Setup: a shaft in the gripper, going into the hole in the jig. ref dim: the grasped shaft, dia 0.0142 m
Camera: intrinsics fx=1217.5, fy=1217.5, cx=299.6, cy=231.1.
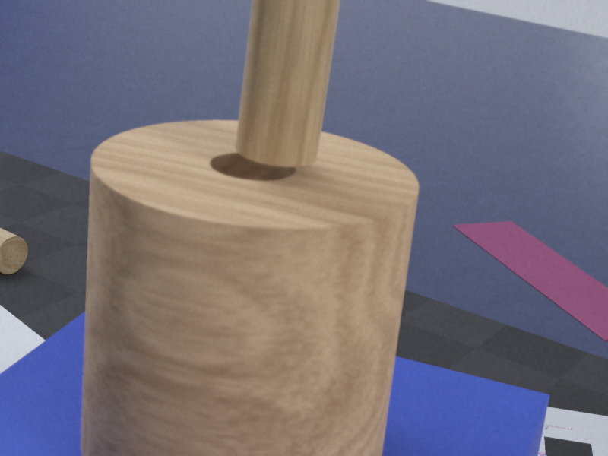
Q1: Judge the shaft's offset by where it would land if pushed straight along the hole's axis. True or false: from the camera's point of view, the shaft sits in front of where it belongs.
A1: True
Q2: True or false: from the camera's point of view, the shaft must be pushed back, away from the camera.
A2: True
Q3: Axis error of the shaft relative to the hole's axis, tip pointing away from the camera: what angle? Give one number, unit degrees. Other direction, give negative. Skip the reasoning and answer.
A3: 1
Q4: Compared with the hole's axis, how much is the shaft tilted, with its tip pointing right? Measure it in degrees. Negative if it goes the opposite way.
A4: -2
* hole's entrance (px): (252, 166)
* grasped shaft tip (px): (276, 152)
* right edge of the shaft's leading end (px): (317, 157)
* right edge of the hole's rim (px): (295, 170)
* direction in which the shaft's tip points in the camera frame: [-0.13, 0.92, 0.38]
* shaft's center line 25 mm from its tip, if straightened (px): (289, 7)
